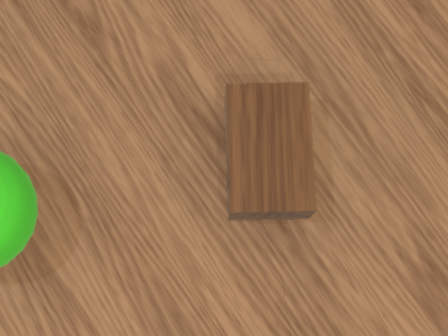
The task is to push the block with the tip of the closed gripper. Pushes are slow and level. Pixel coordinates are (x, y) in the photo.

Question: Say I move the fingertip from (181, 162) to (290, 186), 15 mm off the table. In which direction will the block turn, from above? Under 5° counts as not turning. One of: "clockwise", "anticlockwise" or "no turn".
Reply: anticlockwise
